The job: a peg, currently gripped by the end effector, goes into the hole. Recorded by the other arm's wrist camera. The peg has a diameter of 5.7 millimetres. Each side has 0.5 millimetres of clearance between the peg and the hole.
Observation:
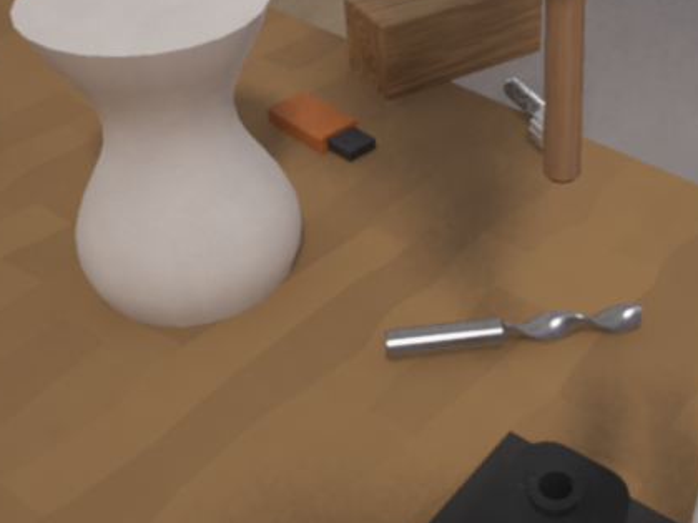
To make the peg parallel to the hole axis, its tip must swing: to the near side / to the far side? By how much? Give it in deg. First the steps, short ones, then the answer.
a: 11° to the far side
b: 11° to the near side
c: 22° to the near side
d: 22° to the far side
Tip at (561, 177)
20 mm back along its center line: (564, 51)
If it were straight, that would be at (568, 63)
The difference has a component of 13.1 px to the far side
At about 3.46 px/mm, that's 13.1 / 3.46 = 3.8 mm
Its tail end leans asin(3.8 / 20) = 11° that way, so its tip points to the near side
Answer: a
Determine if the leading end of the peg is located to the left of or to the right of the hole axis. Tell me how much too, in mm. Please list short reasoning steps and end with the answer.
Tip at (561, 177), hole at (555, 485)
Gap along the axis ≈ 73.7 mm
Pushed straight in, it lands at (543, 485)
Its miss has a component of 12.0 px left
Scale that way ≈ 5.19 px/mm
Offset = 12.0 / 5.19 = 2.3 mm
Answer: Left, 2.3 mm
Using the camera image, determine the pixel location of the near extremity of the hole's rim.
(555, 499)
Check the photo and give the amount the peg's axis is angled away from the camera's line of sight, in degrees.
65°
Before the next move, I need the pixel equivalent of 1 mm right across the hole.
5.2
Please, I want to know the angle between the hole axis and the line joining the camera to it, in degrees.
37°
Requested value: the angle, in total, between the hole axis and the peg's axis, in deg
11°
